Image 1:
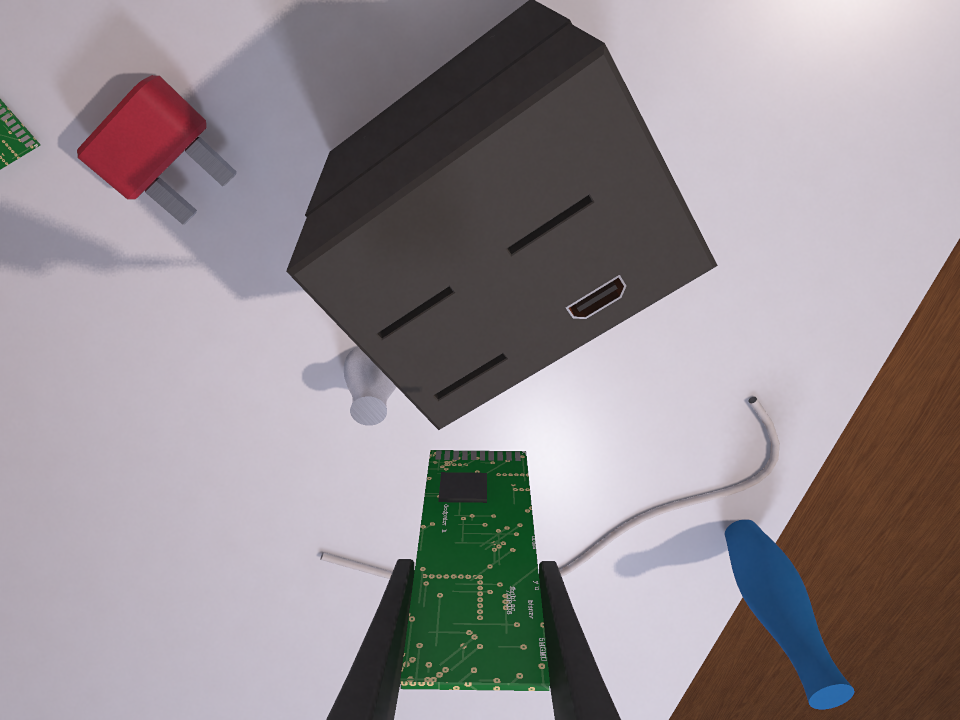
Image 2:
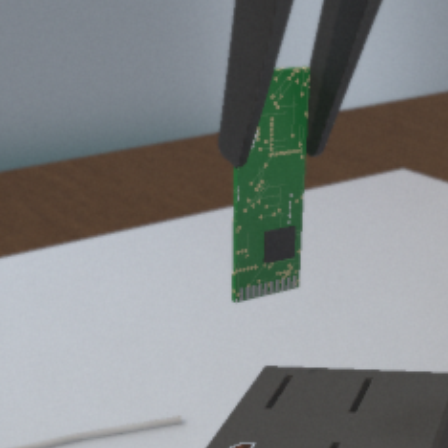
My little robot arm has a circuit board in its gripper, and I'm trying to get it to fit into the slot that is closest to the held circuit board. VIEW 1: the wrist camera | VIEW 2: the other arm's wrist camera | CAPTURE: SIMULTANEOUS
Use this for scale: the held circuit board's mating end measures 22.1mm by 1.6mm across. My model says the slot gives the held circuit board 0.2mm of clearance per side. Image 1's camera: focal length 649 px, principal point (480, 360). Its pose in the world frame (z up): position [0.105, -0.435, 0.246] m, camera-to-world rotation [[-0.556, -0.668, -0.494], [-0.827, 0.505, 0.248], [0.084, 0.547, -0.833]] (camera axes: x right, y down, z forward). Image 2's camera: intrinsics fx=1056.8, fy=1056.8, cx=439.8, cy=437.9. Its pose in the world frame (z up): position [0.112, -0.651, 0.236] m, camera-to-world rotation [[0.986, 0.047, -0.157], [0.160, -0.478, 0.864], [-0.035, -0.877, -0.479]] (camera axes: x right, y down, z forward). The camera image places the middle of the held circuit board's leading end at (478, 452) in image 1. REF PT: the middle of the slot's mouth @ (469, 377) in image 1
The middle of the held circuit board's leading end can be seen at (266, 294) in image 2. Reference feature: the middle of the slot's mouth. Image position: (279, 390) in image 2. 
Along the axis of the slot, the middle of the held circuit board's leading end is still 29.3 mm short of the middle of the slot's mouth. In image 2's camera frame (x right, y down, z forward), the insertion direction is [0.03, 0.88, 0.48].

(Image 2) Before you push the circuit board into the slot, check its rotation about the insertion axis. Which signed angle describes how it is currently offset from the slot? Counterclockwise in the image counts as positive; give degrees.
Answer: -35°
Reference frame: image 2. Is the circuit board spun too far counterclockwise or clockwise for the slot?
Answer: Clockwise
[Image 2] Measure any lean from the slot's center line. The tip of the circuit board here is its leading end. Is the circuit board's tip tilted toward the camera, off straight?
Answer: No.
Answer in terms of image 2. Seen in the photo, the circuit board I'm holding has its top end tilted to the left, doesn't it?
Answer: No
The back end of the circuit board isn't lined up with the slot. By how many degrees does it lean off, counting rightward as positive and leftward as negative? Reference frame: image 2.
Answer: +8°
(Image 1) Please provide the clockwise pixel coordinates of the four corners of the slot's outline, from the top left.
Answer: (433, 395), (502, 353), (506, 358), (438, 400)
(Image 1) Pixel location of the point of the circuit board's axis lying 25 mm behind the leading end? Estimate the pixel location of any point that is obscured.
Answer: (477, 526)
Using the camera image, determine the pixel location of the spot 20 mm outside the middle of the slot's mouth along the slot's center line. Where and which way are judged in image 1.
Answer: (475, 424)
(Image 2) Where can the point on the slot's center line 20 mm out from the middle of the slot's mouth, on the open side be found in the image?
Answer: (271, 326)
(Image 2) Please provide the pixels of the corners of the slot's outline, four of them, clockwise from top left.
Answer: (287, 374), (293, 374), (270, 408), (264, 408)
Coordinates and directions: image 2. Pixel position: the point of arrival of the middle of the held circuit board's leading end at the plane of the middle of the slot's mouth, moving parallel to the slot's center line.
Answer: (277, 389)
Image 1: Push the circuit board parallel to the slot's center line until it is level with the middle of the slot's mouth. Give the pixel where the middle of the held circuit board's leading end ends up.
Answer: (469, 380)
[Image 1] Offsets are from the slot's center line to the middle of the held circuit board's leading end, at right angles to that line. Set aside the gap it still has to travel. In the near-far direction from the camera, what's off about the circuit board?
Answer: It's too far from the camera.
